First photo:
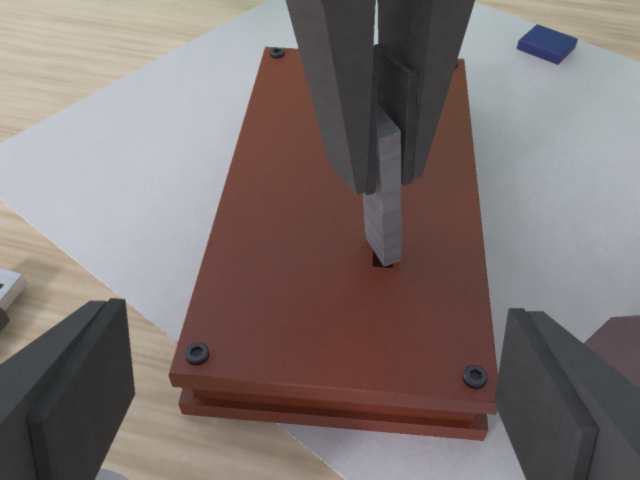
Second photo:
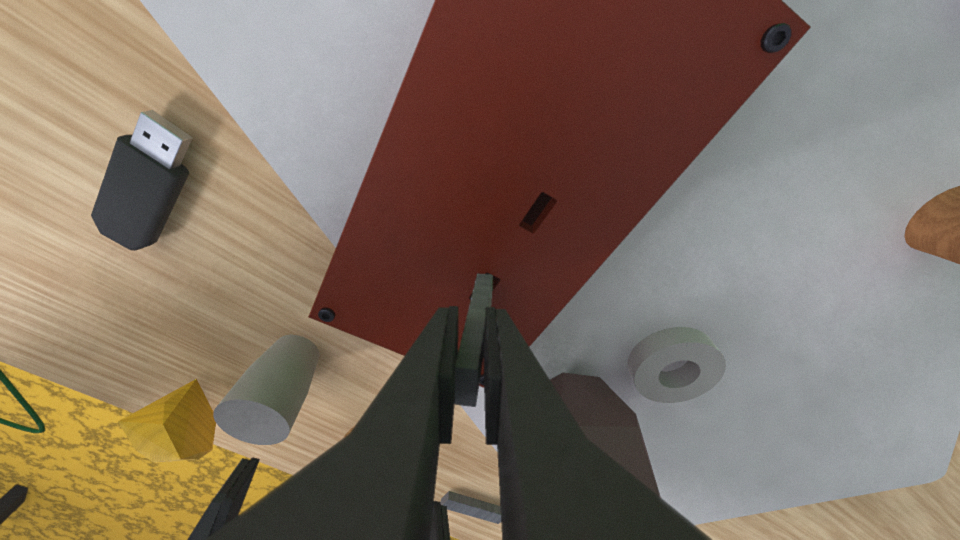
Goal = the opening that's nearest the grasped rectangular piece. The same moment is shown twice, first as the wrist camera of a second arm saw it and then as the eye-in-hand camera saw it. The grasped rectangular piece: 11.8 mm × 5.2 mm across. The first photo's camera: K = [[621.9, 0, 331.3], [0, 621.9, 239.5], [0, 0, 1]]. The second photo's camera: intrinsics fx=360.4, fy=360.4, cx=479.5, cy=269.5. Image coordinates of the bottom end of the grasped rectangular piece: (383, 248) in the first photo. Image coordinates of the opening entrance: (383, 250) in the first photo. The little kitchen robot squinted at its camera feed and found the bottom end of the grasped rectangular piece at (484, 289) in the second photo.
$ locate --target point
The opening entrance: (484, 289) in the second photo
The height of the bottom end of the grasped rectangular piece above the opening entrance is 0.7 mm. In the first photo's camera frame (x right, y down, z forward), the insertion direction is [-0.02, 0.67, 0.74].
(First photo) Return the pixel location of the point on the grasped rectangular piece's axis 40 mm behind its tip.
(378, 126)

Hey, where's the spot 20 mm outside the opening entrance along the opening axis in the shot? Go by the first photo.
(389, 195)

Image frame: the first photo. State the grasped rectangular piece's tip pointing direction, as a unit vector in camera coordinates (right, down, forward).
[0.09, 0.67, 0.73]

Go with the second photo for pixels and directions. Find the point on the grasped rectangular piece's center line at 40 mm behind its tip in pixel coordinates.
(466, 382)

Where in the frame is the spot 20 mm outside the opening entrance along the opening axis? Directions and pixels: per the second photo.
(483, 330)

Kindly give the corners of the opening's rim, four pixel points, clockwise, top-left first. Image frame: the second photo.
(486, 272), (501, 279), (482, 305), (468, 298)

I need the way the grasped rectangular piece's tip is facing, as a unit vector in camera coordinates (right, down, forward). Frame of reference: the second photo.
[0.11, -0.48, 0.87]

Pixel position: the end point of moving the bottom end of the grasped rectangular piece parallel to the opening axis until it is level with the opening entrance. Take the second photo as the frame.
(484, 288)

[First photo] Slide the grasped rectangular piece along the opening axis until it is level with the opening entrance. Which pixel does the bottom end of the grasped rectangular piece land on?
(383, 249)

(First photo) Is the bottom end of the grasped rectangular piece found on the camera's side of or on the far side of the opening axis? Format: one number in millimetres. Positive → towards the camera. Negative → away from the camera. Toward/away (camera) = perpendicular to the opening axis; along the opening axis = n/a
-0.1

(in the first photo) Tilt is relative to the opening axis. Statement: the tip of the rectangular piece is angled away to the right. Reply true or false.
true

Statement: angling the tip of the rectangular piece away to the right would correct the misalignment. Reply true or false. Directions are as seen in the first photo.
false

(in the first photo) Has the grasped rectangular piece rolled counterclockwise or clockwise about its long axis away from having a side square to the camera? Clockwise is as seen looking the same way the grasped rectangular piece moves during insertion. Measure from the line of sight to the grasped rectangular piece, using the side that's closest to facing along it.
counterclockwise

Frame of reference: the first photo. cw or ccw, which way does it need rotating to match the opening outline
cw
